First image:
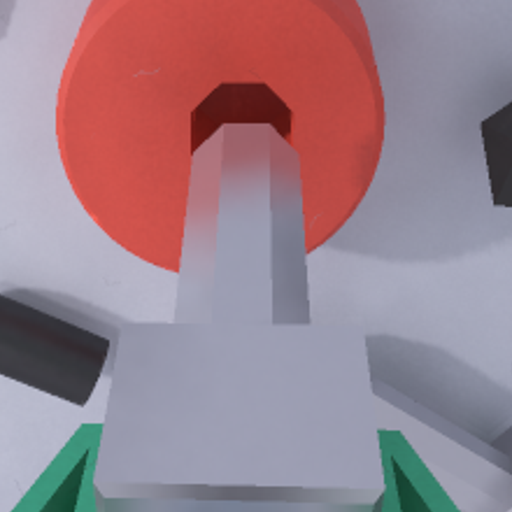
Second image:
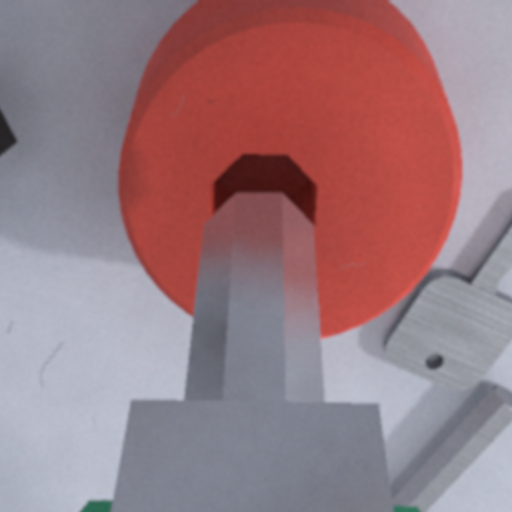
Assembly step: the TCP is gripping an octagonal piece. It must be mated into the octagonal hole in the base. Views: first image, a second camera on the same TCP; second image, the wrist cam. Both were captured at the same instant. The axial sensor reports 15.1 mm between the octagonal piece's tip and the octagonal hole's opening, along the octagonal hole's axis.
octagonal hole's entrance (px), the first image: (242, 134)
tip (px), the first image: (245, 174)
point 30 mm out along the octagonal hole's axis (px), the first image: (239, 216)
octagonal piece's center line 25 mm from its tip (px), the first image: (243, 251)
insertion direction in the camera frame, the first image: [0.06, -0.68, 0.73]
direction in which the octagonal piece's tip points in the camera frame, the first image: [0.06, -0.68, 0.73]
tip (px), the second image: (257, 245)
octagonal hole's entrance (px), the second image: (263, 206)
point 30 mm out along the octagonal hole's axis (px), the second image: (261, 292)
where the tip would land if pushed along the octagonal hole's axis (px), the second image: (258, 205)
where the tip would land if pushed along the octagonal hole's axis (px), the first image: (246, 135)
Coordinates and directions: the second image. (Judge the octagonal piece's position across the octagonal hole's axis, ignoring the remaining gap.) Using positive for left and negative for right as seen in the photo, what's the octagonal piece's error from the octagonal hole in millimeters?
+1 mm
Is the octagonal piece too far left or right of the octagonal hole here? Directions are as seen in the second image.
left
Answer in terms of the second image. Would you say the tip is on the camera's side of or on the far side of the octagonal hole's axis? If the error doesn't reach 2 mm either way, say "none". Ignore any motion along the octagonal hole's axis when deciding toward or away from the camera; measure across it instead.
none
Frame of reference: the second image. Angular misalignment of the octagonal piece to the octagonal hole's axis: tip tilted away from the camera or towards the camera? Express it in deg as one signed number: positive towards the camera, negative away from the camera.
0.0
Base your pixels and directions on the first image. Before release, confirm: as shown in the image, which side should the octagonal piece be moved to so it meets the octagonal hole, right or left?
Left
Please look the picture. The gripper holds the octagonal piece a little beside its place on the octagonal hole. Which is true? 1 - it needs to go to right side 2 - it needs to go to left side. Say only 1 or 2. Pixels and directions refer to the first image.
2
